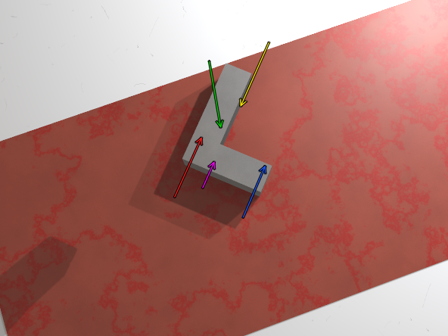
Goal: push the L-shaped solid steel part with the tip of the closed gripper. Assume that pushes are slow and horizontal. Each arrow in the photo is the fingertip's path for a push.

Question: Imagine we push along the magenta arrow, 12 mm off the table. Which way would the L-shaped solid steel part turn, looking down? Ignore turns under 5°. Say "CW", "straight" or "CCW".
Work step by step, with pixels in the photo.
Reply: The push goes from (202, 187) to (214, 162).
In the photo, it goes mostly up.
The center of mass is at (225, 136).
The push's line passes through the center of mass.
Pushing up, through the center of mass, slides it with almost no turn.
Answer: straight
